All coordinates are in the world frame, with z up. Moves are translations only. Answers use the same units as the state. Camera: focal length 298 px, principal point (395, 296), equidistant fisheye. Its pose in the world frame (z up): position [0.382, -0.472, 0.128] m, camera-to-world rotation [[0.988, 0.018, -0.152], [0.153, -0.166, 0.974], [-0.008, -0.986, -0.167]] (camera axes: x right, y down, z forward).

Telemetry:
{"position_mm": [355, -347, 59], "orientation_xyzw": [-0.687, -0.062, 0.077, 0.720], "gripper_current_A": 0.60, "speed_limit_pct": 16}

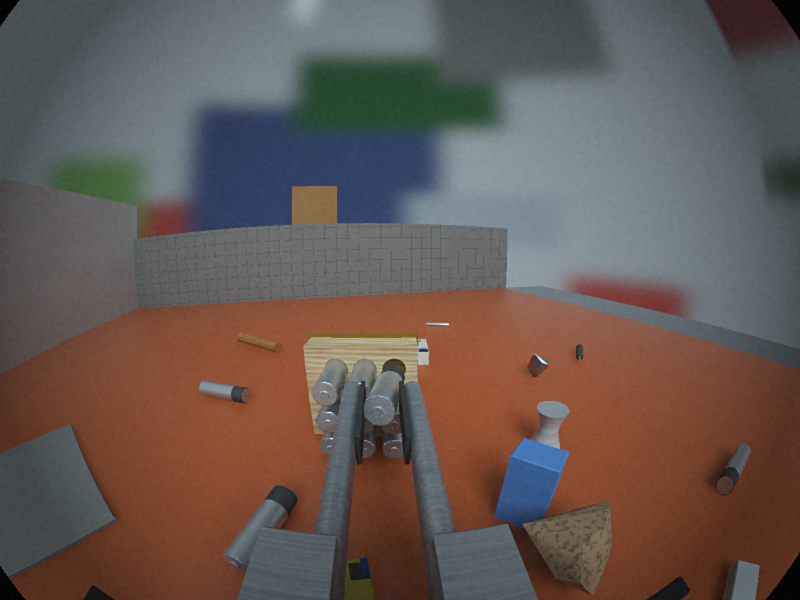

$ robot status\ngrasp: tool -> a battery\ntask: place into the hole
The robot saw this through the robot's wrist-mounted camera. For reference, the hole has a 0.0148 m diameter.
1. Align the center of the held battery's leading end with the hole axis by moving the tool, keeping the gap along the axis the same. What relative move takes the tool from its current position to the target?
[1, 0, -1]
